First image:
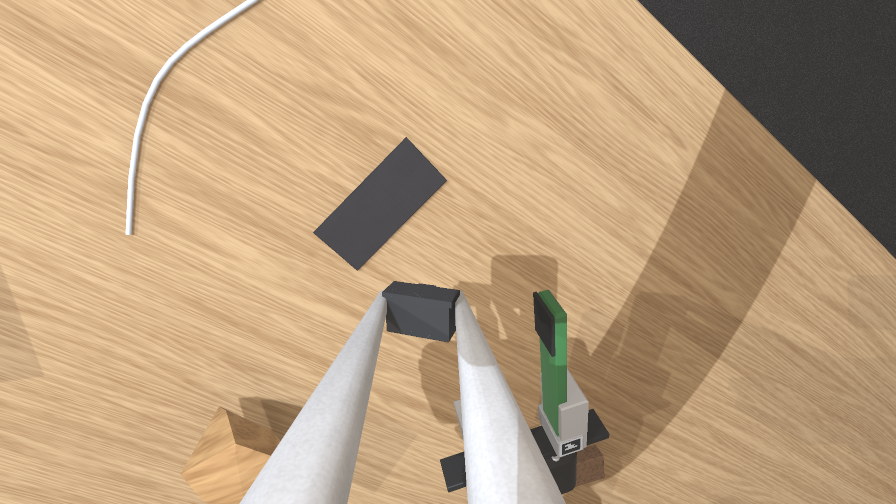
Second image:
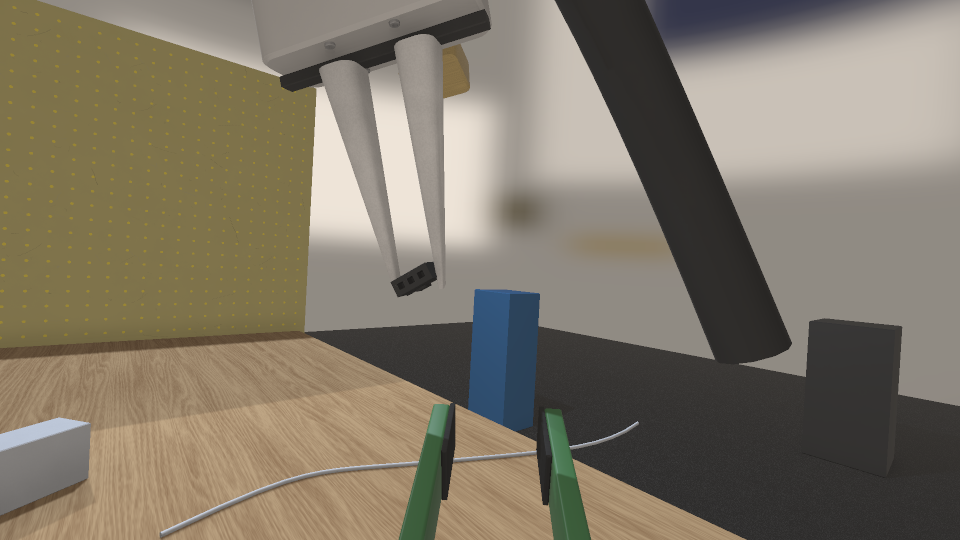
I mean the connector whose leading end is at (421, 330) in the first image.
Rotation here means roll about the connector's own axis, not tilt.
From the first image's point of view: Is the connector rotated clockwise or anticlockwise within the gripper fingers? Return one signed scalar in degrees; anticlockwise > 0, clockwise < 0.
-19.1
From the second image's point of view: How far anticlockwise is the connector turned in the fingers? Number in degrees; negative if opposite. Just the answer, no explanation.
19.1
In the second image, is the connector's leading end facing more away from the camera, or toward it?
Toward
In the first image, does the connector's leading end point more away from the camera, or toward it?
Away
